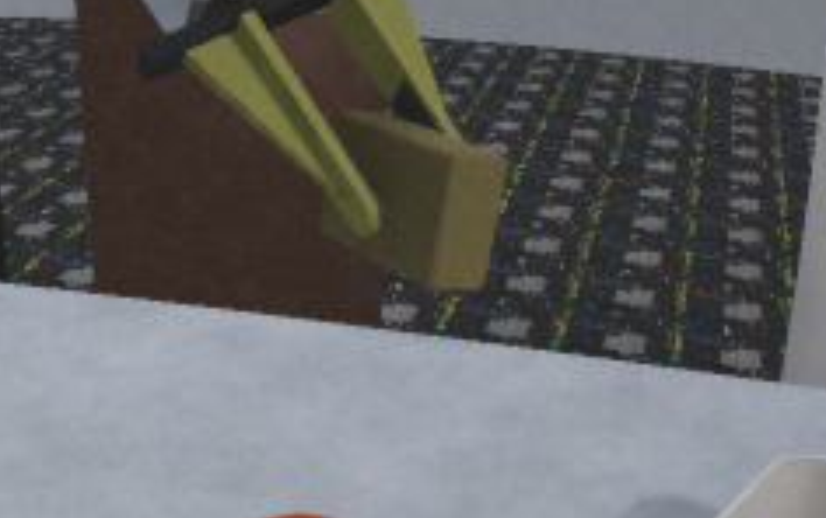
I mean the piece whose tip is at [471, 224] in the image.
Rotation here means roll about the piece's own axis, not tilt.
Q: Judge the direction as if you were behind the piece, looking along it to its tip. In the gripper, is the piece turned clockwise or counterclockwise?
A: counterclockwise
